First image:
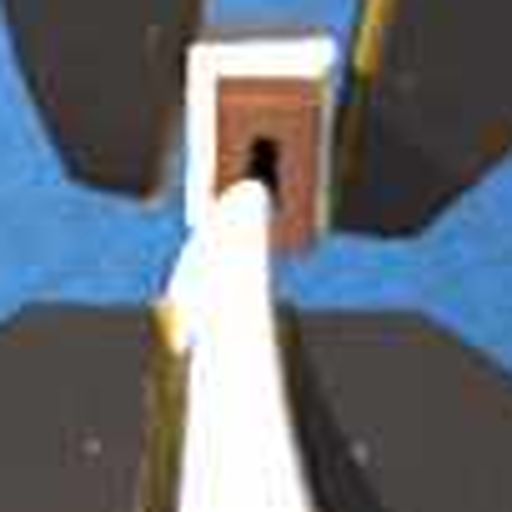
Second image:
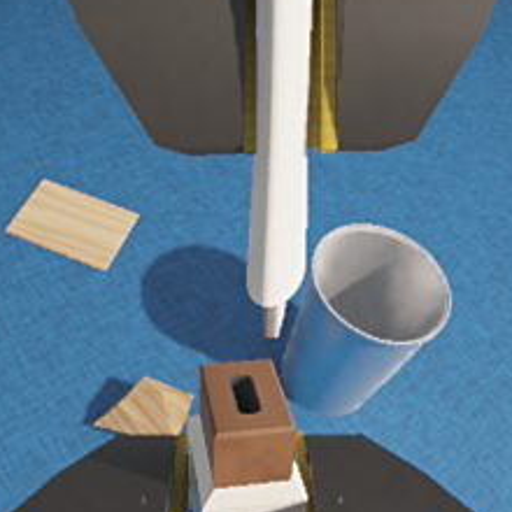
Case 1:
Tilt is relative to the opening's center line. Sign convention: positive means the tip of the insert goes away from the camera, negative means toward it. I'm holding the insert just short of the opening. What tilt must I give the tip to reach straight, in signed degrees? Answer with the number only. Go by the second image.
-3

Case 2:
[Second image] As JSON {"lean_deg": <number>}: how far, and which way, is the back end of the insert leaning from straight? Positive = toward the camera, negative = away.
{"lean_deg": 3}

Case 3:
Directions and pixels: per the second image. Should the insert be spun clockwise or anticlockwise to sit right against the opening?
anticlockwise

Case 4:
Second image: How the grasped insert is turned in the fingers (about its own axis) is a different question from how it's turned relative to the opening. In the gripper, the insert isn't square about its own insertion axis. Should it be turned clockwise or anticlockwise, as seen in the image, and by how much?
anticlockwise, 21°

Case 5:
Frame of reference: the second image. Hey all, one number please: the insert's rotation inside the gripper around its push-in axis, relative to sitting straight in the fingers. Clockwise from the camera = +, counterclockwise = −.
21°

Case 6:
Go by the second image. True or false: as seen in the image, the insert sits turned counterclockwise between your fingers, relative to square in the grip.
False

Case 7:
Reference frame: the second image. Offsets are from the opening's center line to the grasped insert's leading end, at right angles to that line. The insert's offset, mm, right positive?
2.9 mm

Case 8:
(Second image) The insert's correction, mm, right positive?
-2.9 mm

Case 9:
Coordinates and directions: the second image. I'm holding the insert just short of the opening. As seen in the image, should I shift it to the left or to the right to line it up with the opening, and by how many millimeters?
To the left, 2.9 mm

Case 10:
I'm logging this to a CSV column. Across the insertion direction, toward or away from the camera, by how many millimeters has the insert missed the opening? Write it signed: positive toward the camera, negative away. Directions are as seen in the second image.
-3.3
